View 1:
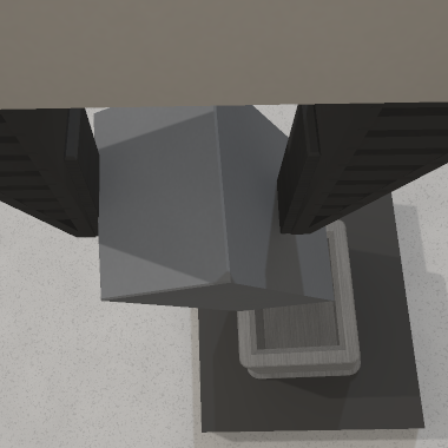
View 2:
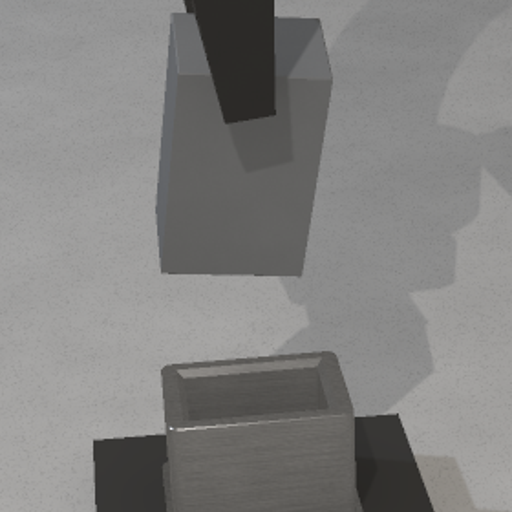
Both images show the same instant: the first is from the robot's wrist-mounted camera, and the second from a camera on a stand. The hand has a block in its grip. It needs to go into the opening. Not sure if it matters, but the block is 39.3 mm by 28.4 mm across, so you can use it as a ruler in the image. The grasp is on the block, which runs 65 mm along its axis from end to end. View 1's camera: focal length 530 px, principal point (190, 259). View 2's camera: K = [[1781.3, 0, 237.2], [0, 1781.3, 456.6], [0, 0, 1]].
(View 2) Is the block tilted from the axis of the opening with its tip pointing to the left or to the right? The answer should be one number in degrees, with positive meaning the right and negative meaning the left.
-8
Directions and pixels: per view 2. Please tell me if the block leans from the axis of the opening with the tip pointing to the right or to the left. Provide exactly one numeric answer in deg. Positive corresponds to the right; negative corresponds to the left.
-8
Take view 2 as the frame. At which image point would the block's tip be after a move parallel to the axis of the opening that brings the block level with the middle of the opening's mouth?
(235, 391)
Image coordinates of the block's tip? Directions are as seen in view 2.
(227, 243)
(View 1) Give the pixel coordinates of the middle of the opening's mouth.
(292, 291)
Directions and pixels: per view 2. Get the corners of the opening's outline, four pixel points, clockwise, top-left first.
(183, 372), (316, 360), (329, 405), (189, 417)
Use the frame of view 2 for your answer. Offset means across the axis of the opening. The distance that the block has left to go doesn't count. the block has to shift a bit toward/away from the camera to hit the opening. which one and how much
away, 1.1 mm
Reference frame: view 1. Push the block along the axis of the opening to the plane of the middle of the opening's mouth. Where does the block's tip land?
(289, 277)
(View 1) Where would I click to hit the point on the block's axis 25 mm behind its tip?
(243, 225)
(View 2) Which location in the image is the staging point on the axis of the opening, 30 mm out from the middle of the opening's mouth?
(250, 295)
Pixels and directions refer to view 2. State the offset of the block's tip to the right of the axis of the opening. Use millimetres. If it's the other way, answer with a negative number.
-5.6
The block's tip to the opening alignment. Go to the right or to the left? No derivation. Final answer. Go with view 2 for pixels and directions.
Right
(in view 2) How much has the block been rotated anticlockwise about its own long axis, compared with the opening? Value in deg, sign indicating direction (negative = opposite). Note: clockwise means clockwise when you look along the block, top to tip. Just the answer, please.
0
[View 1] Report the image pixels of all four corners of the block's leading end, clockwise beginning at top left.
(230, 185), (318, 164), (334, 301), (240, 311)
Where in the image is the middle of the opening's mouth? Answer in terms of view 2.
(254, 388)
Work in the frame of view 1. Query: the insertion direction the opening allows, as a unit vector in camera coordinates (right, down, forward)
[0.24, 0.27, 0.93]
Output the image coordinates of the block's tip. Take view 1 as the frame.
(278, 239)
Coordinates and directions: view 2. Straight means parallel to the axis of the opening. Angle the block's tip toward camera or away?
toward
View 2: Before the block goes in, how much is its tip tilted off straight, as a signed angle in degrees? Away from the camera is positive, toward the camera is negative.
+16°
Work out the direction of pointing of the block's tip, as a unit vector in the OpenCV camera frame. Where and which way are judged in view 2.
[-0.10, 0.70, 0.71]
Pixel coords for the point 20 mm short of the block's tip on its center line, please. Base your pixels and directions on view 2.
(234, 186)
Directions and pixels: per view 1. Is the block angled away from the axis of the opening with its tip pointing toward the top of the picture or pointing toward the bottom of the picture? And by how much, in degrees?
7° up
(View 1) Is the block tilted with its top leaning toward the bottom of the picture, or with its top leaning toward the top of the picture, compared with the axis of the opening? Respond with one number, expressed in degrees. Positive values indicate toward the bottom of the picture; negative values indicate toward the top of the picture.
+7
